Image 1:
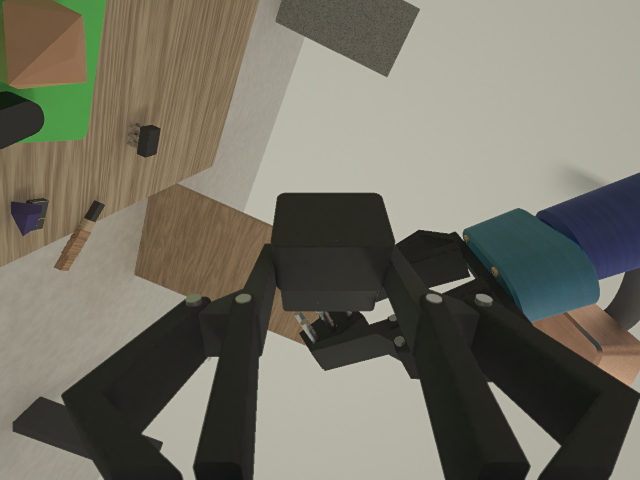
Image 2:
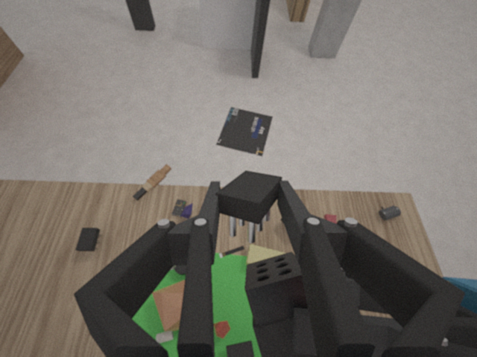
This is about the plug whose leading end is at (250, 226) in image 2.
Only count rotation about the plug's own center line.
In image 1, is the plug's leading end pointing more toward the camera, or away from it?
toward

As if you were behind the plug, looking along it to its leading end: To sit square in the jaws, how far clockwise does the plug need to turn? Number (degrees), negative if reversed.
-28

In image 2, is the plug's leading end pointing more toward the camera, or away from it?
away
